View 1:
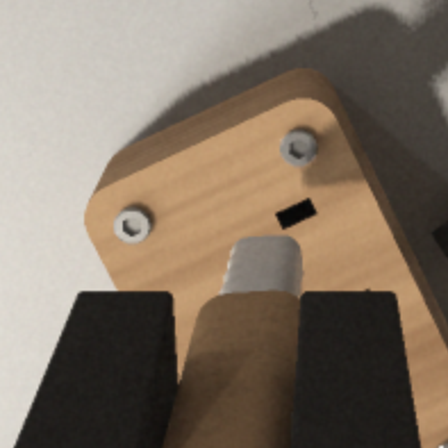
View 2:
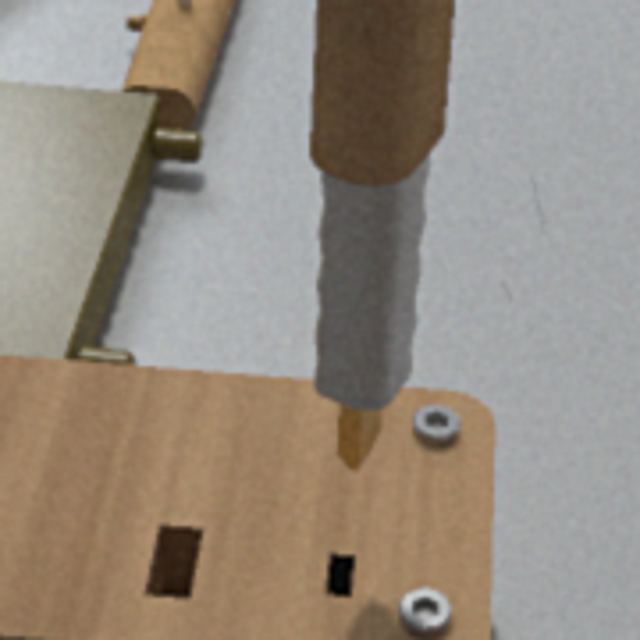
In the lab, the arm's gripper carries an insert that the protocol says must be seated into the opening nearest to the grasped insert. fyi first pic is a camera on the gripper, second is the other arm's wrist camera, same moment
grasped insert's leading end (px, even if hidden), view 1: x=271, y=240
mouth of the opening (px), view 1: x=296, y=213
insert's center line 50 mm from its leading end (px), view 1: x=240, y=399
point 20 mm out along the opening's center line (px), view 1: x=295, y=259
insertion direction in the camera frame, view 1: [-0.04, -0.22, 0.97]
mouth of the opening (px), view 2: x=340, y=575
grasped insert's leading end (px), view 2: x=357, y=462
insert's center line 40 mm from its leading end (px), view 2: x=384, y=30
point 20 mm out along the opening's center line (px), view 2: x=348, y=407
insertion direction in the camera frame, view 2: [-0.03, 0.73, 0.68]
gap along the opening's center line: 1.11 cm
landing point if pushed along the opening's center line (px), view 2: x=353, y=552
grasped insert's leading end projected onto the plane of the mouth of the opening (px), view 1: x=273, y=216

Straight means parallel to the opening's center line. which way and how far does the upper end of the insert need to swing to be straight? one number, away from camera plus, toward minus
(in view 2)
-2.1°

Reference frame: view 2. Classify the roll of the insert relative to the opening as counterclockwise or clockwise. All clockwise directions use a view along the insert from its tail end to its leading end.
clockwise

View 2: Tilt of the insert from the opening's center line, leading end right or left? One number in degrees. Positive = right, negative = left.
-0.4
